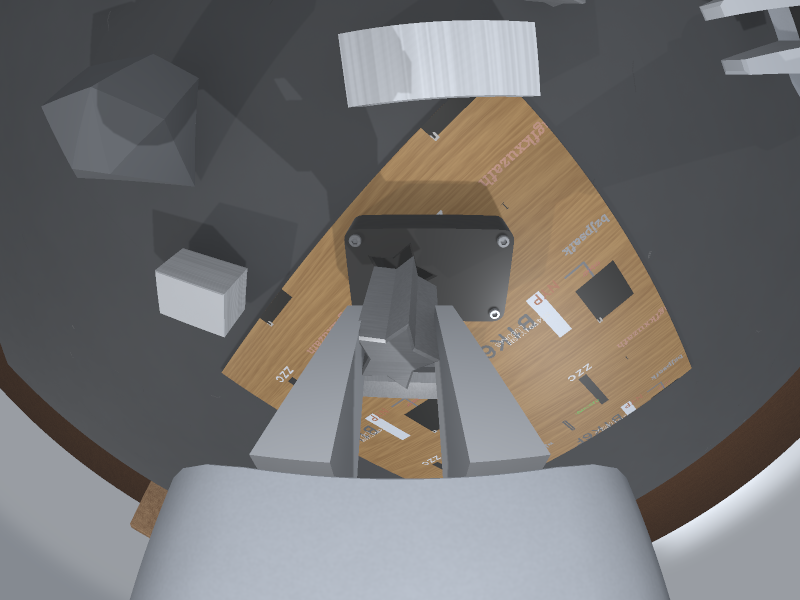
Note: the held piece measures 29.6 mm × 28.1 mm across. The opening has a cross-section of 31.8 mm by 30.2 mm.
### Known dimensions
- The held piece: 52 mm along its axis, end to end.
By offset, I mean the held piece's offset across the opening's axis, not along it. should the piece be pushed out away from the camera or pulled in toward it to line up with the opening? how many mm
pushed out away from the camera, 3.2 mm
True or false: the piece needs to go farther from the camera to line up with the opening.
True
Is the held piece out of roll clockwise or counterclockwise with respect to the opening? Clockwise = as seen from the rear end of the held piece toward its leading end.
Clockwise
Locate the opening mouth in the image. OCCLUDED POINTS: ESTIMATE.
(399, 275)
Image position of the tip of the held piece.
(402, 284)
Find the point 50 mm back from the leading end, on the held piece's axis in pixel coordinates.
(393, 357)
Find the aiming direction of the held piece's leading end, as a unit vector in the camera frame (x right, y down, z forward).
[0.06, -0.53, 0.85]
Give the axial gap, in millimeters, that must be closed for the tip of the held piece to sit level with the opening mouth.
13.7 mm
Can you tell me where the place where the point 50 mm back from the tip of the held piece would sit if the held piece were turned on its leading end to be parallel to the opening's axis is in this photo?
(393, 357)
